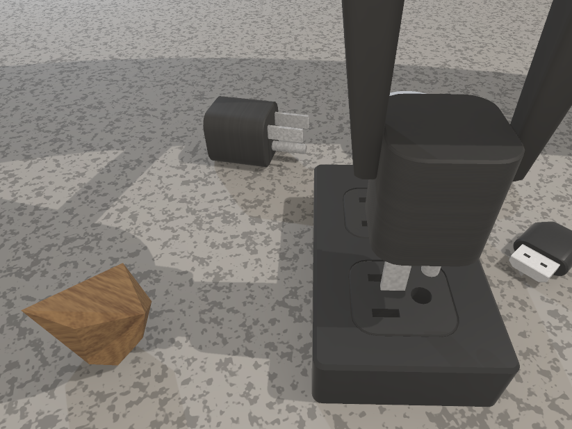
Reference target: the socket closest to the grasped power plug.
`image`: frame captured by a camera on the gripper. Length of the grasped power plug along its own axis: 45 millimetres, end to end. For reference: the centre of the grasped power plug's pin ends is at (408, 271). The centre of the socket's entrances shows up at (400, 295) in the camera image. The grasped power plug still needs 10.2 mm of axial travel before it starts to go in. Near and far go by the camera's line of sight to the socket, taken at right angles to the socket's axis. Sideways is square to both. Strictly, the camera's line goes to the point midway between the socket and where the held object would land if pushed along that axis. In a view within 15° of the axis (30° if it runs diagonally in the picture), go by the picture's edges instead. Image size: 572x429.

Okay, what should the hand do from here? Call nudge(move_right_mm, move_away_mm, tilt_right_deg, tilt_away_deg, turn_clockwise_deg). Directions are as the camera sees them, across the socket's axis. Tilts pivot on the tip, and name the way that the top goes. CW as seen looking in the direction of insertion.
nudge(-0.2, -0.4, 0, 0, 0)

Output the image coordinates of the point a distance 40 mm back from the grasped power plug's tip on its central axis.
(441, 144)

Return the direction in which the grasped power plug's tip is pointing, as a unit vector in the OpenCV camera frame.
[0.00, 0.72, 0.69]

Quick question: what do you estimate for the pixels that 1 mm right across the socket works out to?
3.6

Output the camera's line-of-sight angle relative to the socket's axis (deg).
40°

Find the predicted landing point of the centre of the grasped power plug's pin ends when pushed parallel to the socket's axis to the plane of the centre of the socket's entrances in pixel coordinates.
(402, 294)
